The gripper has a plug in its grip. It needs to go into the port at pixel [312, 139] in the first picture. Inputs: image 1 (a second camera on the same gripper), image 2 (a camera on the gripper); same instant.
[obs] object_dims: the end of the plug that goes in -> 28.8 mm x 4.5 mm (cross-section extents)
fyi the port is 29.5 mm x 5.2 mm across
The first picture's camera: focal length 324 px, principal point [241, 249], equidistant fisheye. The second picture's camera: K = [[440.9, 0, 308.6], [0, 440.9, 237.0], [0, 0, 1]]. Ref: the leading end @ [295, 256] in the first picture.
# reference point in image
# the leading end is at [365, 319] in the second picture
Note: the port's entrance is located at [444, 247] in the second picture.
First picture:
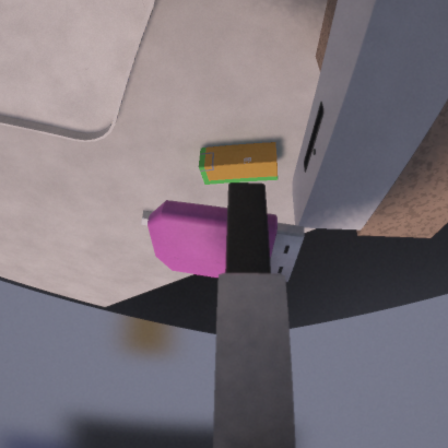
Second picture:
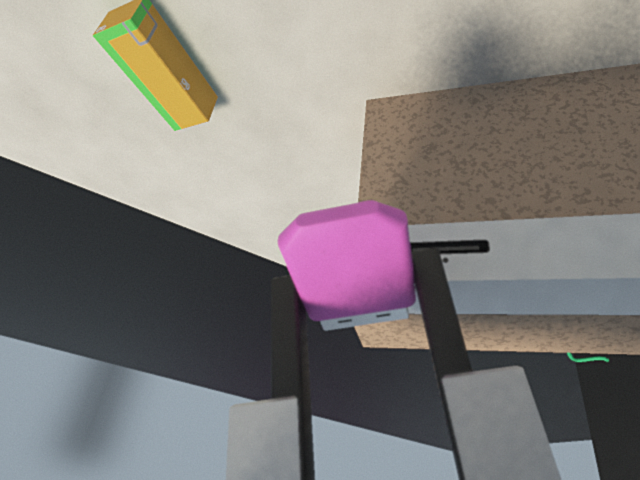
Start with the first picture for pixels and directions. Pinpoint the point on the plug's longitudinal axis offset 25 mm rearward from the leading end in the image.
[223, 246]
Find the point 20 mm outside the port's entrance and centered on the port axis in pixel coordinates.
[251, 136]
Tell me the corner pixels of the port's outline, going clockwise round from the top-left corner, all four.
[321, 100], [324, 111], [305, 173], [303, 162]
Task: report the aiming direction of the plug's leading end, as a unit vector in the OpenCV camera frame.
[0.99, 0.14, -0.02]
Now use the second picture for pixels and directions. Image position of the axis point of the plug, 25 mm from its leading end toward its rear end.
[352, 274]
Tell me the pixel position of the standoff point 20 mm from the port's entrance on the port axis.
[443, 214]
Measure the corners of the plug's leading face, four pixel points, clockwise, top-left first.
[322, 319], [407, 307], [409, 318], [323, 331]
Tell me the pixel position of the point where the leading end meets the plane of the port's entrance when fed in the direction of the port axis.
[366, 323]
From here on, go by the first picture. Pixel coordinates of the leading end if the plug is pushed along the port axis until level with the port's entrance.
[305, 256]
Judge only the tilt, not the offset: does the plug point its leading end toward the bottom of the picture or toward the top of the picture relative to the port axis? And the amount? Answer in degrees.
6° down
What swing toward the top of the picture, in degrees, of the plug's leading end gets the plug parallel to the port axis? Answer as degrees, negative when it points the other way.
6
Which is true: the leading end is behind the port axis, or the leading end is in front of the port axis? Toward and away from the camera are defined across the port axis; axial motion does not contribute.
behind
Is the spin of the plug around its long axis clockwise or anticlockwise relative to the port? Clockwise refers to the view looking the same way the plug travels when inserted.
anticlockwise
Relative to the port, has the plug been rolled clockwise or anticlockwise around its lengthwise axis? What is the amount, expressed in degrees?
11° anticlockwise
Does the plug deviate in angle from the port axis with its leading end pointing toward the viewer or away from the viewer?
toward
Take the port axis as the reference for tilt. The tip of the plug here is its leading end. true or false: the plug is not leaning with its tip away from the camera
true
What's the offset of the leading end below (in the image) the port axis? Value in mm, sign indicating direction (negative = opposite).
39
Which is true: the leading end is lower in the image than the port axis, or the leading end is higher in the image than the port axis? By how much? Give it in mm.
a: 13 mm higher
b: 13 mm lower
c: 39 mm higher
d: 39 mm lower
d
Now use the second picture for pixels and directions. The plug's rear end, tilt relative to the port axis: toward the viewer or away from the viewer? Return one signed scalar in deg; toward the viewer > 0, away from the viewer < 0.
-7
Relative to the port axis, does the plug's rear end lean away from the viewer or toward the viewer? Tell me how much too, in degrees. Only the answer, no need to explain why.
7° away
